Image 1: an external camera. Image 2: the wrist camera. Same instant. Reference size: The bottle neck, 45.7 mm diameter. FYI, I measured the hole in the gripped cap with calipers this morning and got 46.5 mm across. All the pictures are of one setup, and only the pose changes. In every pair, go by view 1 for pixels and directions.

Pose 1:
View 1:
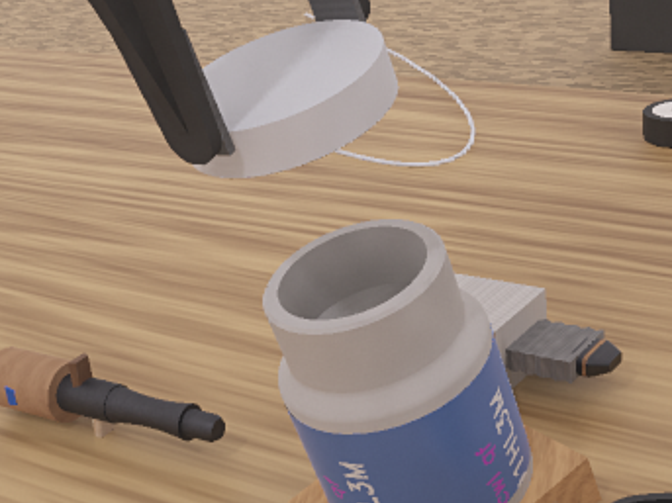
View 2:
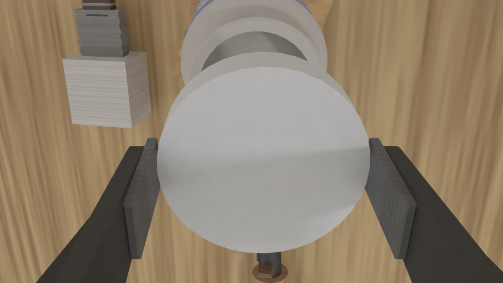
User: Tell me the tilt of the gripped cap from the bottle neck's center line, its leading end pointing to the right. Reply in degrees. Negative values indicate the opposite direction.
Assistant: 0
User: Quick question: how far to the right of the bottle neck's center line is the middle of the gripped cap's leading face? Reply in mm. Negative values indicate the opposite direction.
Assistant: 0.0
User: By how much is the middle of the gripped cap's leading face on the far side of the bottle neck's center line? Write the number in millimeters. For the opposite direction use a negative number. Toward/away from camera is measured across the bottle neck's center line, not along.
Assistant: 0.0
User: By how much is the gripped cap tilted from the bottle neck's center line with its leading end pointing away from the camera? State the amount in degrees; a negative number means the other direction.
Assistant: 0
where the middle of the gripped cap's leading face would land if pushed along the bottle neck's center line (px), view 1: (351, 271)
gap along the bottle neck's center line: 42.1 mm

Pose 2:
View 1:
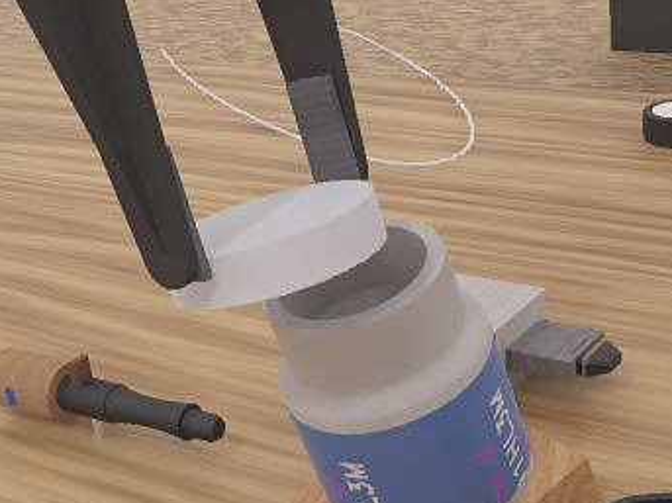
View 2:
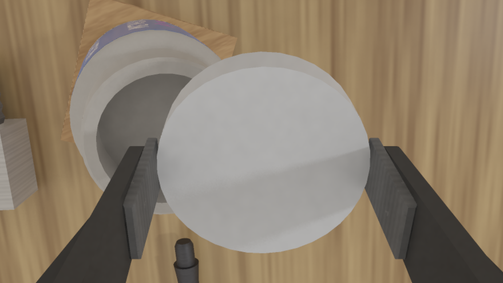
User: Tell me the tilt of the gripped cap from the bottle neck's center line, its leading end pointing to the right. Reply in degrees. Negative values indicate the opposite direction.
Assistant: -5
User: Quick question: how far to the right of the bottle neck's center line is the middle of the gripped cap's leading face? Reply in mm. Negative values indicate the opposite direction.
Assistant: -14.7
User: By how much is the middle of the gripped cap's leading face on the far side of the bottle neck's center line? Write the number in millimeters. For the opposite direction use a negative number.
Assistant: -16.5
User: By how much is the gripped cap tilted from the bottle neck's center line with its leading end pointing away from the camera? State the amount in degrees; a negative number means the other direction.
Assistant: -15
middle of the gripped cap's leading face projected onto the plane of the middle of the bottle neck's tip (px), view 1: (306, 329)
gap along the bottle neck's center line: 17.7 mm
